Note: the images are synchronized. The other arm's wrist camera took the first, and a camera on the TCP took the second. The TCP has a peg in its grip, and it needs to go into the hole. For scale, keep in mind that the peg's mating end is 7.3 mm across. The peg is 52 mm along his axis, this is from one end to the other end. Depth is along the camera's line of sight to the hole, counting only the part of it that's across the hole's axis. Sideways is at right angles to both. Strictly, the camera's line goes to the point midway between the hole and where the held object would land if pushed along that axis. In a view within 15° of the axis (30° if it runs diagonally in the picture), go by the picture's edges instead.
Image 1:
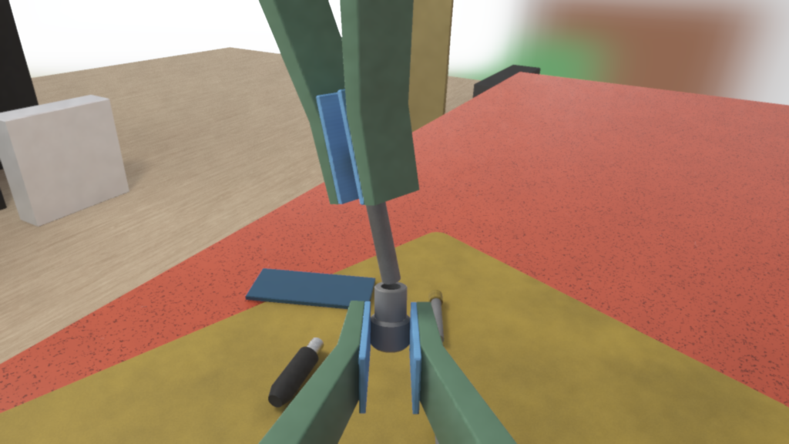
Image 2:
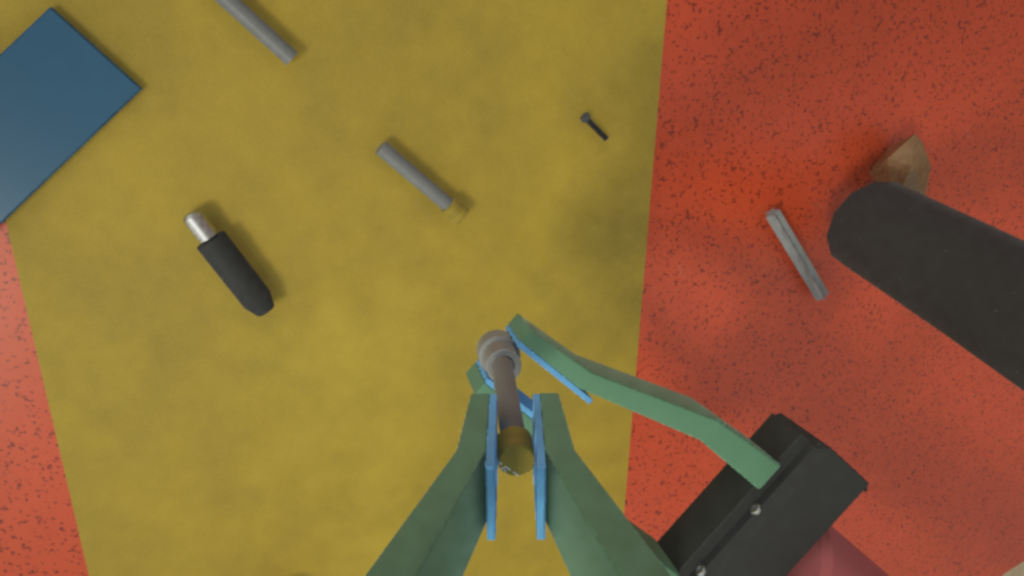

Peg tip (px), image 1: (391, 279)
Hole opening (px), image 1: (390, 286)
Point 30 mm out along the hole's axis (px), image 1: (392, 208)
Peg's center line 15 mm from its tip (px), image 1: (383, 243)
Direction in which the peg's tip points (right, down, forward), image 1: [0.18, 0.93, 0.33]
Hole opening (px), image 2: (504, 366)
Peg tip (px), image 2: (502, 365)
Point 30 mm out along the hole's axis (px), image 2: (516, 395)
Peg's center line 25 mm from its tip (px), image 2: (508, 406)
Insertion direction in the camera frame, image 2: [-0.14, -0.17, 0.98]
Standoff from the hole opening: 2.2 mm
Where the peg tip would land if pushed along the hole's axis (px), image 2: (501, 363)
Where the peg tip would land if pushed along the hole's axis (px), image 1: (391, 285)
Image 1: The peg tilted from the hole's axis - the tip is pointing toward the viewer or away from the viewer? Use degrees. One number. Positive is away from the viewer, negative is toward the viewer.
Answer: +7
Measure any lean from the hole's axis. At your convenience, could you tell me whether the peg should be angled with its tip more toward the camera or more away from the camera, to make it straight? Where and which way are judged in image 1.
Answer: Toward
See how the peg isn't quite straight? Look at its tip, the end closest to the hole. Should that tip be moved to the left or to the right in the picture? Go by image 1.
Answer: Left
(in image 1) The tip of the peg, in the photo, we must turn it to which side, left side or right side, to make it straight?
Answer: left
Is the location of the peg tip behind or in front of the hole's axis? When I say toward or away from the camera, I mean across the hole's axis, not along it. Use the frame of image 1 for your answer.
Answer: Behind
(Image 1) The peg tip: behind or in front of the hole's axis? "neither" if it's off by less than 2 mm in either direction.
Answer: neither
